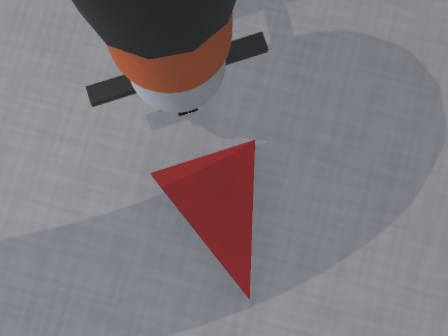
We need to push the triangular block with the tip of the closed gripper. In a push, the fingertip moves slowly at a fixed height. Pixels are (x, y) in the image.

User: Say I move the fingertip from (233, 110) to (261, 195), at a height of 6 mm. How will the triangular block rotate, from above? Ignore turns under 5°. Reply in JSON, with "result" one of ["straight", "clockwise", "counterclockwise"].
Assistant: {"result": "clockwise"}

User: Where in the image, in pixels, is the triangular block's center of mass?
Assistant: (218, 204)

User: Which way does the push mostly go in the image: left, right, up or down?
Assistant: down
